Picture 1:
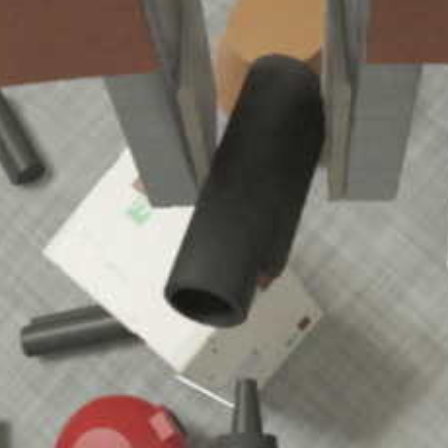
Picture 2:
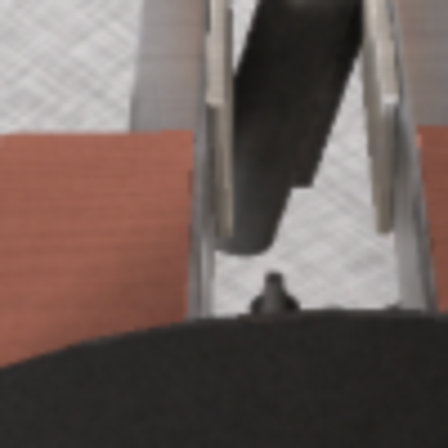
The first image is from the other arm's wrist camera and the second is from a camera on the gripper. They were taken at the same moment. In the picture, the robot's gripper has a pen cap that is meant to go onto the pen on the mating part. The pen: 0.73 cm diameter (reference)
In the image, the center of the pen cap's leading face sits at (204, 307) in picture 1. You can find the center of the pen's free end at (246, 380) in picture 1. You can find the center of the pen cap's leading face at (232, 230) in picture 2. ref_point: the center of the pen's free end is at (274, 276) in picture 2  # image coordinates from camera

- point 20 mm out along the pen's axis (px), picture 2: (272, 156)

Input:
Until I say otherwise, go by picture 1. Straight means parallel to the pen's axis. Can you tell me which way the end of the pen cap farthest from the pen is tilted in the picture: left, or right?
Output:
Right

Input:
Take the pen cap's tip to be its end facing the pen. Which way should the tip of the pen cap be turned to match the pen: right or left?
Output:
Right
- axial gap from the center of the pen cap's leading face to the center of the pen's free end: 8.5 mm
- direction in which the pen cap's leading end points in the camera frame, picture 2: [-0.29, 0.83, 0.47]
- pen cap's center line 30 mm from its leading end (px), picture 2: (303, 9)
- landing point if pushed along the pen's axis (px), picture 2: (235, 279)
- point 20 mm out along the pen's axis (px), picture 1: (245, 213)
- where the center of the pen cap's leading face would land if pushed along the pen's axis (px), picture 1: (203, 380)
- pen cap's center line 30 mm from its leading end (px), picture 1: (273, 110)

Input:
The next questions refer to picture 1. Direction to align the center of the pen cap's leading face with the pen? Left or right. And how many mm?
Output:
right, 4.7 mm

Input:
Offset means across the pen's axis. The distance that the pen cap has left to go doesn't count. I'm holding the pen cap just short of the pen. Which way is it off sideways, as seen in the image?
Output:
Left.

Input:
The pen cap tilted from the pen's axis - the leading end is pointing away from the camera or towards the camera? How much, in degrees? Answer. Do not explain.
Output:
towards, 8.0°

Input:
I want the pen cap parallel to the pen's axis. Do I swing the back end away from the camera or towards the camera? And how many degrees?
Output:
towards, 8.0°

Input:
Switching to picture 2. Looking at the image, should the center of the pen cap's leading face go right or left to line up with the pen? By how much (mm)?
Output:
right, 4.7 mm

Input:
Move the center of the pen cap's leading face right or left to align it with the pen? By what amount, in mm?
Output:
right, 4.7 mm

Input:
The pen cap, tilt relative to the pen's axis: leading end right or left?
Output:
left

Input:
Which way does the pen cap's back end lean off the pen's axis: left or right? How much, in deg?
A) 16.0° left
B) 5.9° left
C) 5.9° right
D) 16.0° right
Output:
D

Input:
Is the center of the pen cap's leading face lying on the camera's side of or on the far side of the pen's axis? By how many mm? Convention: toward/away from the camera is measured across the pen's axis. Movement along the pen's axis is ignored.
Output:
camera's side, 0.2 mm
